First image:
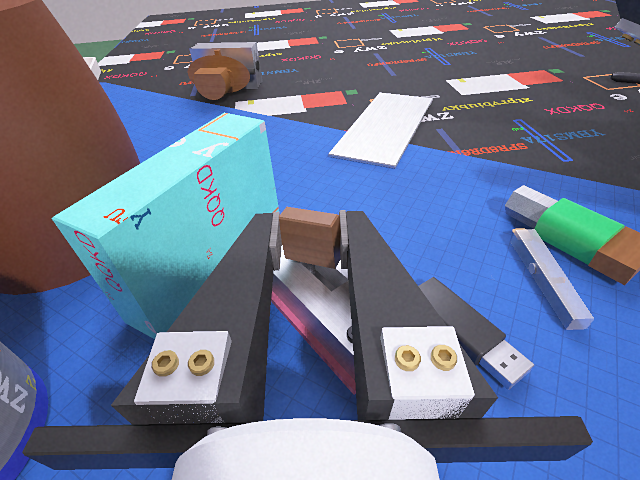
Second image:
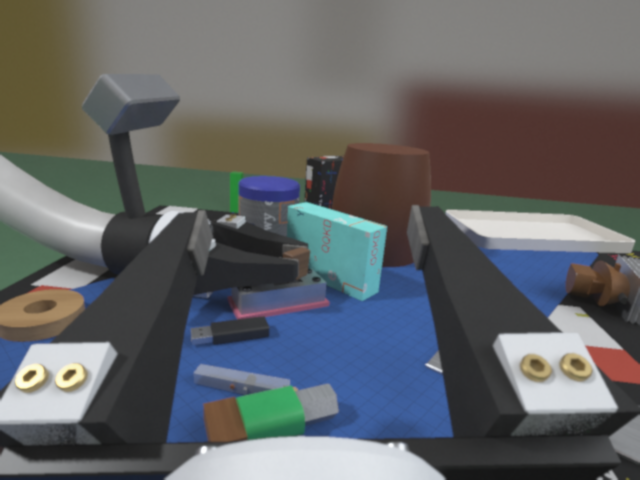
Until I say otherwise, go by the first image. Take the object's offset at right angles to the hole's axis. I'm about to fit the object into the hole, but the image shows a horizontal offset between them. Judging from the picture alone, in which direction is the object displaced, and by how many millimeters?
Left, 2.9 mm.
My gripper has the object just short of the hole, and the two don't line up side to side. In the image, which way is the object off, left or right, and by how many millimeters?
Left, 2.9 mm
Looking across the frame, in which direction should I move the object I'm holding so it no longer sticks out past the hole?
To the right.
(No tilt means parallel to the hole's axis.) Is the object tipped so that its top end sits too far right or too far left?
left
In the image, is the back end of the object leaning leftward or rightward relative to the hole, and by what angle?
Leftward, 2°
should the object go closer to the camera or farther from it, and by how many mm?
closer to the camera, 4.3 mm
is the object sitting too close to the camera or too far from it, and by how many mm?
too far from the camera, 4.3 mm
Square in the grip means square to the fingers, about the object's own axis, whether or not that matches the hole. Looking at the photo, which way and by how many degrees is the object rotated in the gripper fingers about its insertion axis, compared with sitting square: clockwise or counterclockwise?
clockwise, 23°
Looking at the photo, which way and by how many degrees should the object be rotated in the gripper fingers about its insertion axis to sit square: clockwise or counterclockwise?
counterclockwise, 23°
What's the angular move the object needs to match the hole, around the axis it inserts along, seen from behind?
29 degrees clockwise
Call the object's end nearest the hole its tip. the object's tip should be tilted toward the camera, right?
no
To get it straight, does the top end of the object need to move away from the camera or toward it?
Toward
